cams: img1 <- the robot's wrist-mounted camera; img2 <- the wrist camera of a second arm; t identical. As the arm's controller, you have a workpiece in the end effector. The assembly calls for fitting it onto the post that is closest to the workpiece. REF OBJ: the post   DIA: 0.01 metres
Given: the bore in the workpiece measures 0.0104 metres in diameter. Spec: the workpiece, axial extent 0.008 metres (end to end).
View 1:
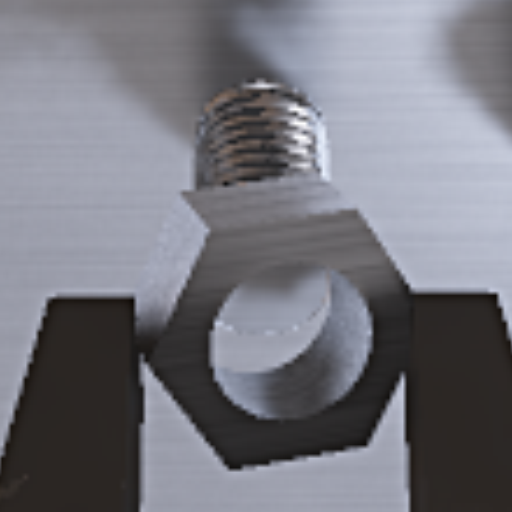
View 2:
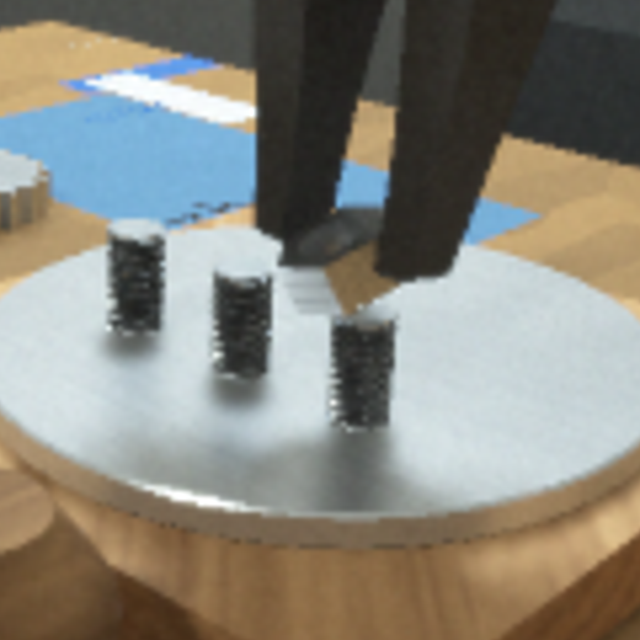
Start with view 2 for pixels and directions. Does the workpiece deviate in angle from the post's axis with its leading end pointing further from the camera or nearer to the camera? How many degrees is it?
further, 7 degrees
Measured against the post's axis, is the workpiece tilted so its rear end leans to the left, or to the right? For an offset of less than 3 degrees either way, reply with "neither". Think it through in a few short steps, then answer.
Leading end at [354, 285]
10 mm back along its center line: [327, 227]
If it were straight, that would be at [358, 220]
The difference has a component of 29.9 px to the left
At about 7.04 px/mm, that's 29.9 / 7.04 = 4.2 mm
Its rear end leans asin(4.2 / 10) = 25° that way, so its leading end points to the right
=> left
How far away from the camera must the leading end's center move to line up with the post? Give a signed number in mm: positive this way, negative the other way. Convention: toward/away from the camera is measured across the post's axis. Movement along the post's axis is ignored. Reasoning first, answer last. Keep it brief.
View 2: leading end at [354, 285], post at [364, 311]
View 1: leading end at [255, 298], post at [261, 285]
Let g be the gap along the axis, d the offset away from view 2's camera, and s the offset to the right in view 2
s ≈ -1.7 mm
In view 2 it looks 3.7 mm out along the axis: 0.92 g + 0.38 d = 3.7
In view 1 it looks -0.4 mm across the axis (right is positive): 0.62 d - 0.78 s = -0.4
Solving: g = 5.2 mm, d = -2.8 mm
=> 2.8
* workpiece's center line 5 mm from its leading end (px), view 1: [276, 323]
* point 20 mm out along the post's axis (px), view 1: [262, 494]
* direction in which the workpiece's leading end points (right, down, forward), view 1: [-0.27, -0.41, 0.87]
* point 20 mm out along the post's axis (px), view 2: [372, 182]
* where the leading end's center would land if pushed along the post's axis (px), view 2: [352, 317]
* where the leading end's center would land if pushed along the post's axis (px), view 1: [255, 248]
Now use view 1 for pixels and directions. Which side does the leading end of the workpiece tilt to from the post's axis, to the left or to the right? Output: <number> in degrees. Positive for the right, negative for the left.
-15
